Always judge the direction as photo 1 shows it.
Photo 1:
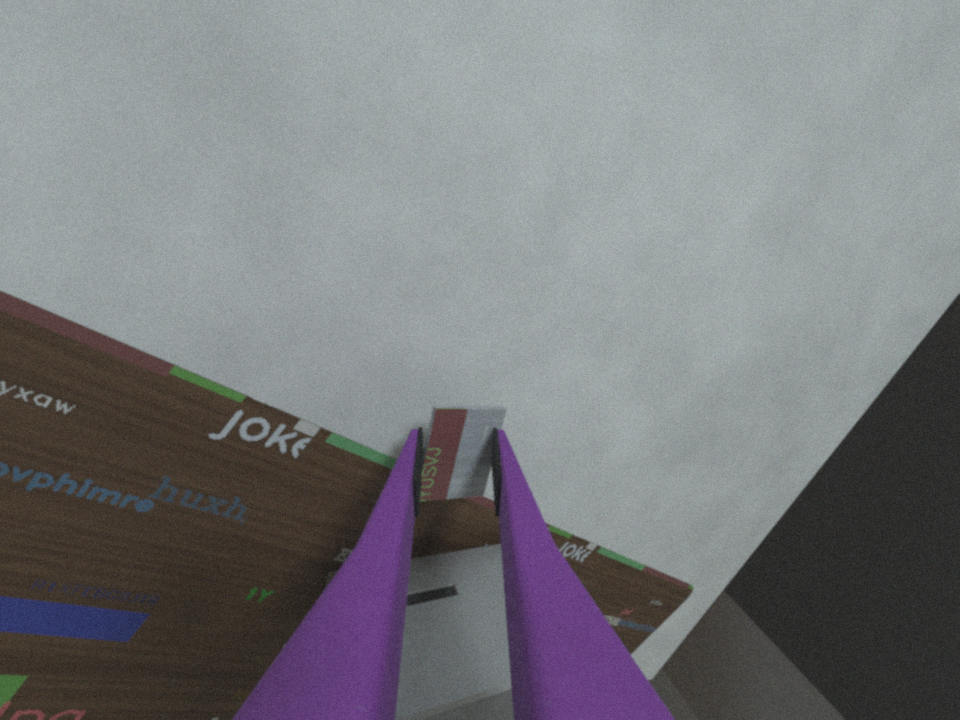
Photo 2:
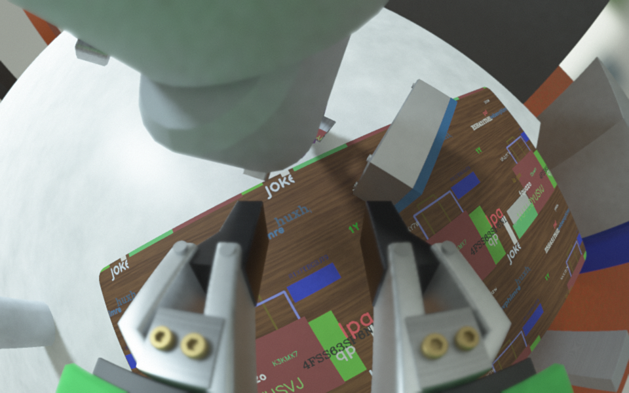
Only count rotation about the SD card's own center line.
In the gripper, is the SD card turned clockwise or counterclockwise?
Counterclockwise
